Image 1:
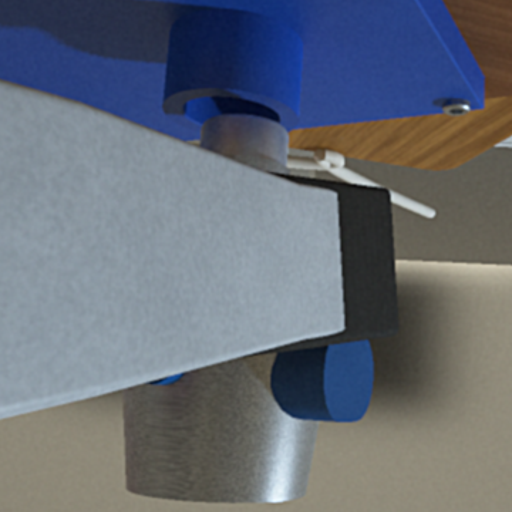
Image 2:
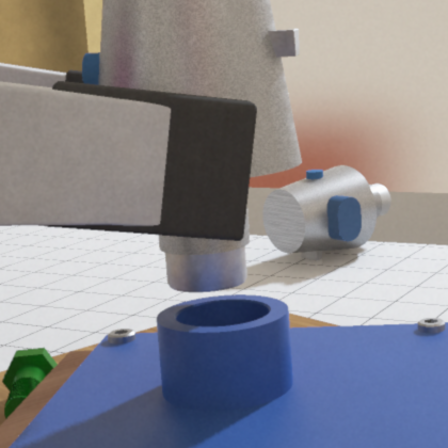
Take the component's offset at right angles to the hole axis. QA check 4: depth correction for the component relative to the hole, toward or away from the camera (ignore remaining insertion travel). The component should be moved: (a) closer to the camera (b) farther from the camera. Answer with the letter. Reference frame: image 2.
a

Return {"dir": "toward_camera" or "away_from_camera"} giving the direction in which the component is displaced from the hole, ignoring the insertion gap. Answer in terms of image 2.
{"dir": "away_from_camera"}

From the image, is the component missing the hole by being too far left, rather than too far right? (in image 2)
Yes

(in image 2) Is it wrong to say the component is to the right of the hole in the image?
Yes
